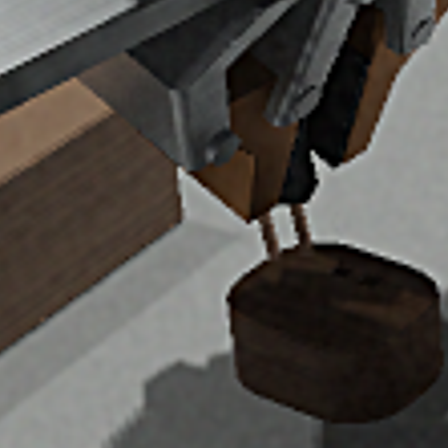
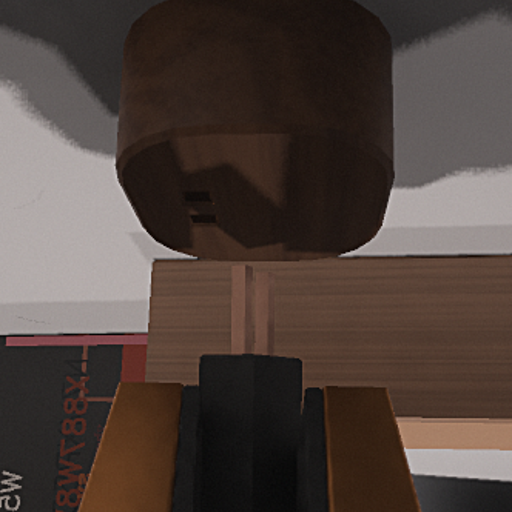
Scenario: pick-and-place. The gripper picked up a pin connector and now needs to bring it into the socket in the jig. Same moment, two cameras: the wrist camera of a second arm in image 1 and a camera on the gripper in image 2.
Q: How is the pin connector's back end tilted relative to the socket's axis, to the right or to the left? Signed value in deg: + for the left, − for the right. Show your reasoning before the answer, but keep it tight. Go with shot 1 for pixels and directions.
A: Tip at (291, 256)
10 mm back along its center line: (275, 192)
If it were straight, that would be at (285, 194)
The difference has a component of 10.1 px to the left
At about 7.1 px/mm, that's 10.1 / 7.1 = 1.4 mm
Its back end leans asin(1.4 / 10) = 8° that way, so its tip points to the right
So: 8

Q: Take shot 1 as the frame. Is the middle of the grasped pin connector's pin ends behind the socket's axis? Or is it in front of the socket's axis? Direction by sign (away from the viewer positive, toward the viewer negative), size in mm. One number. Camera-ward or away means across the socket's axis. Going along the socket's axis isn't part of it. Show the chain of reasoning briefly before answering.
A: Shot 1: tip at (291, 256), socket at (355, 275)
Shot 2: tip at (254, 270), socket at (199, 210)
Let g be the gap along the axis, d the offset away from shot 1's camera, and s the offset to the right in shot 1
s ≈ -9.0 mm
In shot 1 it looks 3.4 mm out along the axis: 0.85 g + 0.52 d + 0.01 s = 3.4
In shot 2 it looks 5.9 mm across the axis (right is positive): -0.66 d - 0.75 s = 5.9
Solving: g = 3.3 mm, d = 1.3 mm
So: 1.3

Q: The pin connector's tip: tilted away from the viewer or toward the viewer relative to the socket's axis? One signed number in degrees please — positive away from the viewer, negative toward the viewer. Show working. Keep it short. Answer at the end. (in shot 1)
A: If it were straight, the pin connector would be seen about 59° from end-on
It's seen about 66° from end-on
Its back end leans 66 - 59 = 7° away from the viewer, so its tip points toward the viewer
So: -7

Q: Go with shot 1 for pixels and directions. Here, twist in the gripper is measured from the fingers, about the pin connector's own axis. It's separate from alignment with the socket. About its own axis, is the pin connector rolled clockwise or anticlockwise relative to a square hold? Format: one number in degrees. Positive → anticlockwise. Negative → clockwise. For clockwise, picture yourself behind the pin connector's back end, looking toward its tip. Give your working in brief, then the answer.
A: Across its tip, its midline runs from (270, 258) to (313, 253)
Square in the fingers, that would run from (275, 252) to (308, 259)
So it's rolled about 28° anticlockwise
So: 28

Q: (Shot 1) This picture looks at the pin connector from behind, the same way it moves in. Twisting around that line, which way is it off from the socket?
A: Counterclockwise.

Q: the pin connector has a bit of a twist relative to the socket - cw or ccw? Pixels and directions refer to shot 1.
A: ccw

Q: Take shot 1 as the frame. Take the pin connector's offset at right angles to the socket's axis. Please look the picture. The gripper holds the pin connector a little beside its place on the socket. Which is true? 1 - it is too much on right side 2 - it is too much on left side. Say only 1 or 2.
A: 2

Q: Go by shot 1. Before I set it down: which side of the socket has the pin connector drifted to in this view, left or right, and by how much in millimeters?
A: Left, 9.0 millimeters

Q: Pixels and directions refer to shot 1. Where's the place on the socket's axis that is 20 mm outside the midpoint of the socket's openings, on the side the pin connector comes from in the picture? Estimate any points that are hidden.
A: (345, 151)

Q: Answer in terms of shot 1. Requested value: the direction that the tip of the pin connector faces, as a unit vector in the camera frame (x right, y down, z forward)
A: [0.19, 0.84, 0.51]

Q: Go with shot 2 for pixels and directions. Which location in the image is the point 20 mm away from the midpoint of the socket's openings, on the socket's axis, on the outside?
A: (190, 417)

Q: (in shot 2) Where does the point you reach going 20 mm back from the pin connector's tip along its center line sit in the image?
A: (251, 463)

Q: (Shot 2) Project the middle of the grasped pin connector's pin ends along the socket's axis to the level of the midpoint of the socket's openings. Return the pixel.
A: (255, 239)

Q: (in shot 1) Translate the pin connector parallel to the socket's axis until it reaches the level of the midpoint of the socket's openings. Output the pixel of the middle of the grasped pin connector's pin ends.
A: (293, 275)

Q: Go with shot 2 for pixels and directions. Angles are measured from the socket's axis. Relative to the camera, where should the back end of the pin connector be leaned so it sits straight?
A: Toward the camera

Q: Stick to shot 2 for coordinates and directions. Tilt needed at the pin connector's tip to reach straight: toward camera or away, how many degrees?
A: Away, 11°
